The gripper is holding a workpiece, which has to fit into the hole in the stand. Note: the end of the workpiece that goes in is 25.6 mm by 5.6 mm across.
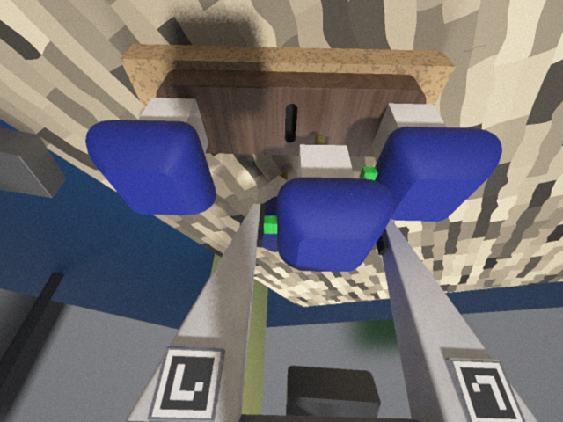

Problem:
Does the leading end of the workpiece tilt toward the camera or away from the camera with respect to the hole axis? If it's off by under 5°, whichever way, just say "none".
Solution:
none
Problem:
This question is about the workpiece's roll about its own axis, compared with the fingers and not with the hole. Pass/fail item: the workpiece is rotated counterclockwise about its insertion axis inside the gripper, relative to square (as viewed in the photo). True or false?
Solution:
True
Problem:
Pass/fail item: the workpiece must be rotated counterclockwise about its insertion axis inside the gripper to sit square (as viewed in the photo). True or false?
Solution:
False
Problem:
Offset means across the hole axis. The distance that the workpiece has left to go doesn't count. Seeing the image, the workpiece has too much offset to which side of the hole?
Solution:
The right
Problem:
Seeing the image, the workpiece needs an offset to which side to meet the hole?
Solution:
The left
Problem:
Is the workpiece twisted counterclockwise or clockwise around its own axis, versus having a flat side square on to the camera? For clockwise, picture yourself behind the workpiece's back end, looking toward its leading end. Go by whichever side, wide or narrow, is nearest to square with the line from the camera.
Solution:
Clockwise
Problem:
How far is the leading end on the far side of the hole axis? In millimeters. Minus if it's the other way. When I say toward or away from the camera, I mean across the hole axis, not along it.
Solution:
12.0
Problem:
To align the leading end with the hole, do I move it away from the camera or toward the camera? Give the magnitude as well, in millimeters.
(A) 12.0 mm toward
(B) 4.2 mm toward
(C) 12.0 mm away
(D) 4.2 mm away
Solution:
A
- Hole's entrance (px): (290, 124)
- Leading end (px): (317, 151)
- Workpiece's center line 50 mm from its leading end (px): (325, 219)
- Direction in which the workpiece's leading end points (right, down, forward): [0.01, -0.80, 0.60]
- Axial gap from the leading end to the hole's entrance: 12.0 mm
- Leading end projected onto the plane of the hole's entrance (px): (316, 138)
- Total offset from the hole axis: 19.4 mm
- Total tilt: 1°
